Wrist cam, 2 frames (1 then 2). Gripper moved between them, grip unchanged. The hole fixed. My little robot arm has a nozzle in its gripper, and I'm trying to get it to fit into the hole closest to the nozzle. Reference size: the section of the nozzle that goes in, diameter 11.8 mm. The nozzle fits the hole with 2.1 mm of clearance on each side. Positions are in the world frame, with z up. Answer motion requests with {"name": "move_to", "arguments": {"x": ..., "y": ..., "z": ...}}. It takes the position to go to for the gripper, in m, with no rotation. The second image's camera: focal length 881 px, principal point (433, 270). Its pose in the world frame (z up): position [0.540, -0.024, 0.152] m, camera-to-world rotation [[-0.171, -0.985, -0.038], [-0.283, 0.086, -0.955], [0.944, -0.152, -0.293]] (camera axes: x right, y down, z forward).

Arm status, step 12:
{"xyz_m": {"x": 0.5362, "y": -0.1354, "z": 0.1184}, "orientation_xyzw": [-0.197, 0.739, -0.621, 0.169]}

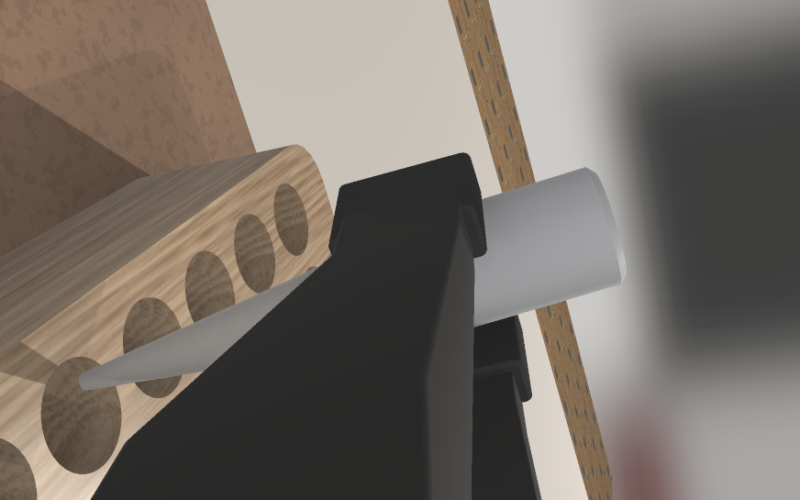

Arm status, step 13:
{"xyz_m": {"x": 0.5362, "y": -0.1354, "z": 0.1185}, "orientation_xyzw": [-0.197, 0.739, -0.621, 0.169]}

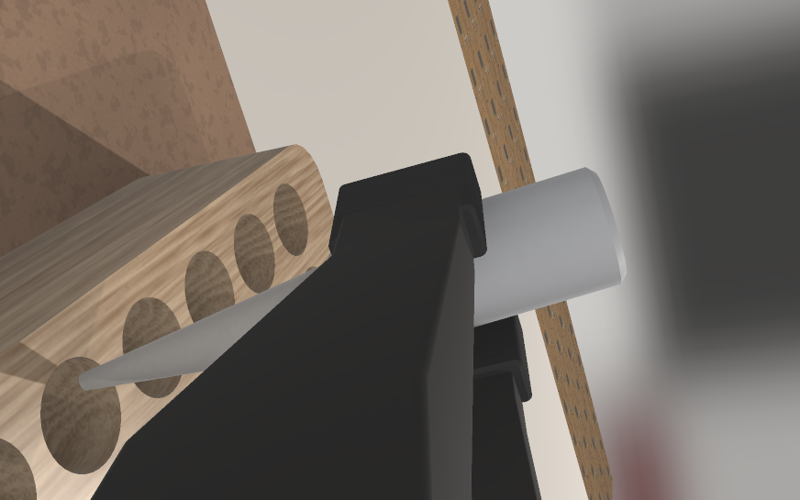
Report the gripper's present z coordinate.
0.1185
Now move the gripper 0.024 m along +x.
{"name": "move_to", "arguments": {"x": 0.5602, "y": -0.1354, "z": 0.1185}}
